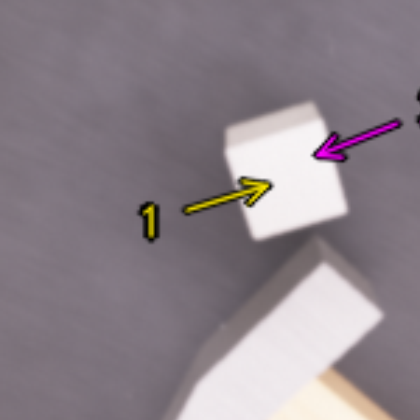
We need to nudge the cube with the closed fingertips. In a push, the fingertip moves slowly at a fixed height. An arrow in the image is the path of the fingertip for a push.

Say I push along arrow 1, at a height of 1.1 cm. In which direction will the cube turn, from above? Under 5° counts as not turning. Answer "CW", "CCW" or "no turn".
CCW
